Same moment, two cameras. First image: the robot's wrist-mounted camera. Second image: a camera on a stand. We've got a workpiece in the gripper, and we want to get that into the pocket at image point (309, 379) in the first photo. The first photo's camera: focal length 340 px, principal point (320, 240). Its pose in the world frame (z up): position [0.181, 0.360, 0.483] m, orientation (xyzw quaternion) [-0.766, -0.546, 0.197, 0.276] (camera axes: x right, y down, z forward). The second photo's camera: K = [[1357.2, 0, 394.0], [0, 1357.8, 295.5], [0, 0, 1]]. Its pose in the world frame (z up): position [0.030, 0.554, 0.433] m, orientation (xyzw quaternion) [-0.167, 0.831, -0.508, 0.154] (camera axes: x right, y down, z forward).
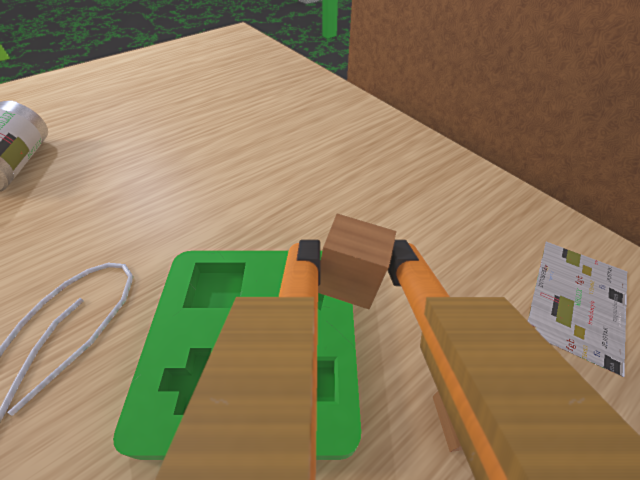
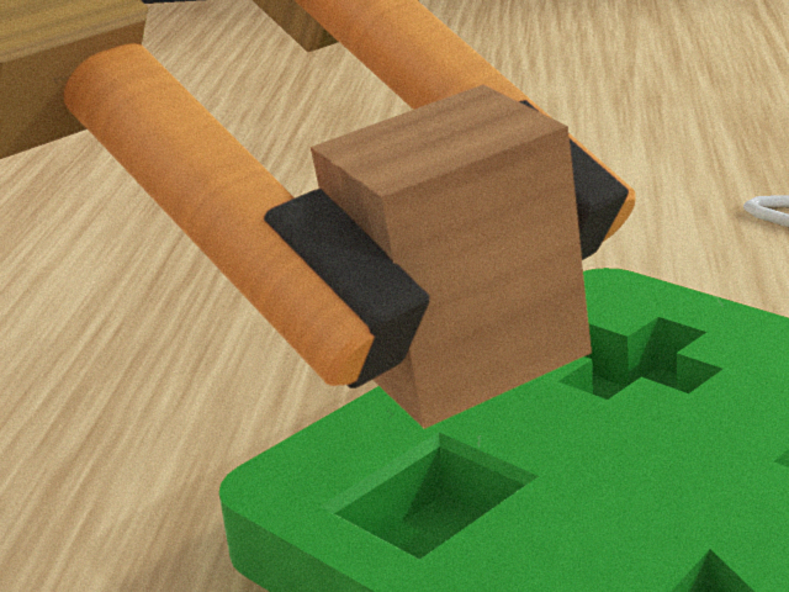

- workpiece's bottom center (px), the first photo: (347, 283)
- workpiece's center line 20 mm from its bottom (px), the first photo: (354, 259)
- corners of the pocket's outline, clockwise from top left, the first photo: (284, 359), (334, 359), (335, 400), (281, 400)
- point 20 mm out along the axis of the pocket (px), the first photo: (308, 366)
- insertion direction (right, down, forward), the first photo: [0.00, 0.64, 0.77]
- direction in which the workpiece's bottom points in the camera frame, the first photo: [-0.10, 0.64, 0.77]
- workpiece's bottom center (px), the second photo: (471, 358)
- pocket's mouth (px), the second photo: (429, 491)
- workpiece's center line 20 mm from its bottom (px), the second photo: (451, 234)
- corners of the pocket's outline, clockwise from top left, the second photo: (332, 505), (439, 438), (525, 477), (418, 551)
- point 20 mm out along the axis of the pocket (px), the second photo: (420, 395)
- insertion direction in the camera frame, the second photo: [0.09, 0.90, 0.44]
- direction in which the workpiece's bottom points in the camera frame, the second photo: [0.16, 0.85, 0.50]
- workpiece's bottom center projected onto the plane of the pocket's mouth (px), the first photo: (342, 325)
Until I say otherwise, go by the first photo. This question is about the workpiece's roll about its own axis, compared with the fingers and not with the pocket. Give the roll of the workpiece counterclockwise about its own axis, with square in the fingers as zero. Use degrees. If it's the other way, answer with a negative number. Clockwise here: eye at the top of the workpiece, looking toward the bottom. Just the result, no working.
-17
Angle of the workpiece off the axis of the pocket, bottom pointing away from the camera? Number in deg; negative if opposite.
0
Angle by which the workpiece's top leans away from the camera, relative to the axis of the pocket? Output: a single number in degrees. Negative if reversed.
0
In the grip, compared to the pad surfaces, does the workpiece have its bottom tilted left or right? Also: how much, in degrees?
6 degrees left
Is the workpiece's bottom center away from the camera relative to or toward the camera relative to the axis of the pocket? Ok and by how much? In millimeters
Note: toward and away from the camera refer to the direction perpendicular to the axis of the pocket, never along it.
32 mm away
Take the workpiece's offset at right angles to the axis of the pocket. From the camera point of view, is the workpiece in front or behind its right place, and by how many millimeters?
Behind, 32 mm
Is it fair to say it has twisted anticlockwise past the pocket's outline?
No
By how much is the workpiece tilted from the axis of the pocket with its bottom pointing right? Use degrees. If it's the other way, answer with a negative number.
-6
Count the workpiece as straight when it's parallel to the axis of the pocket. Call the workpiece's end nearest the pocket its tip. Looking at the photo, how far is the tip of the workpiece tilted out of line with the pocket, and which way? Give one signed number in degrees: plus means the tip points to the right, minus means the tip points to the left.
-6°
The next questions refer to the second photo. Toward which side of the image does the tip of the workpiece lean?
Right
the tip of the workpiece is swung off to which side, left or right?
right
